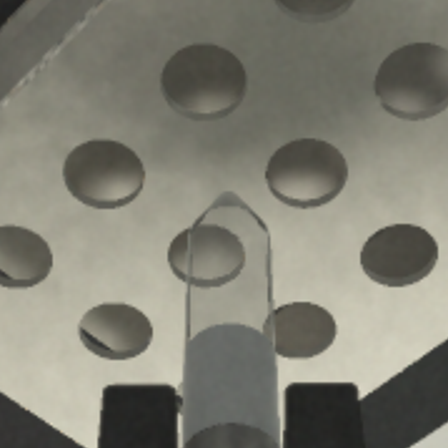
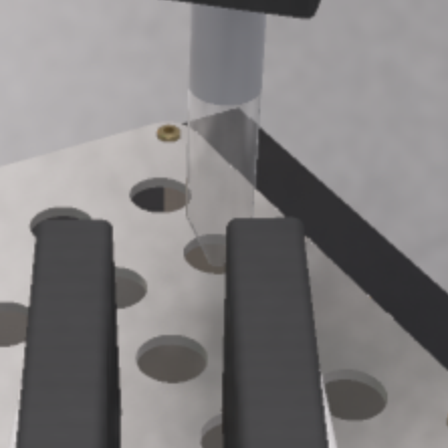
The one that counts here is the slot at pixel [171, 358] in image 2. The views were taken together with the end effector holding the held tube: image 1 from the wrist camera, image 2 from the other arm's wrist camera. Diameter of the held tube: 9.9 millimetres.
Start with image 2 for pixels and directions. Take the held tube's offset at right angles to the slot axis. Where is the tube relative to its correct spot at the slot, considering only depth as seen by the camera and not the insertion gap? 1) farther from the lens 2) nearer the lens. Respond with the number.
1

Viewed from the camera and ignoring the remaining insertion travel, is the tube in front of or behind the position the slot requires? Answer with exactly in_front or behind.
behind

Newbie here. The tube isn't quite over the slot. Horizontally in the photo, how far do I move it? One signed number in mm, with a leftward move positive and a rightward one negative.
+6.1 mm

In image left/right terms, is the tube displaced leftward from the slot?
No

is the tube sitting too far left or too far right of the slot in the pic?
too far right
